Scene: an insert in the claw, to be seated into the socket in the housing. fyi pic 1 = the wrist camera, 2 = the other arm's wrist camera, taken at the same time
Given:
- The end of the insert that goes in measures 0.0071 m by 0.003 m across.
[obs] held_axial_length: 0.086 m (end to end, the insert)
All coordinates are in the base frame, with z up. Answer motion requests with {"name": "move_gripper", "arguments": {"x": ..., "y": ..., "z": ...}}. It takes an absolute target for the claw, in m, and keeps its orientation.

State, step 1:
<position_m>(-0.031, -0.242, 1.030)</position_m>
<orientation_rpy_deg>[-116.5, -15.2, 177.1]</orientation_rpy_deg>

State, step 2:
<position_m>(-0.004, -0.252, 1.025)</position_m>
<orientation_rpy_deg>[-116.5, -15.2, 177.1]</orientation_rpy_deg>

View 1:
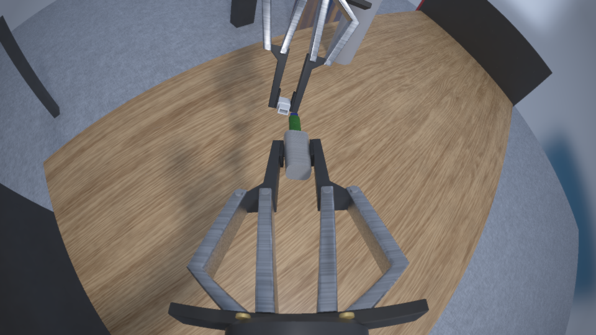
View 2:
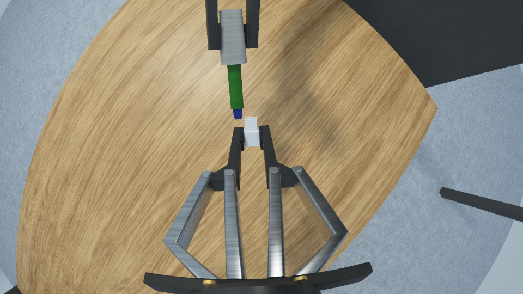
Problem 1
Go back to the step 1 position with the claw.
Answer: {"name": "move_gripper", "arguments": {"x": -0.031, "y": -0.242, "z": 1.030}}
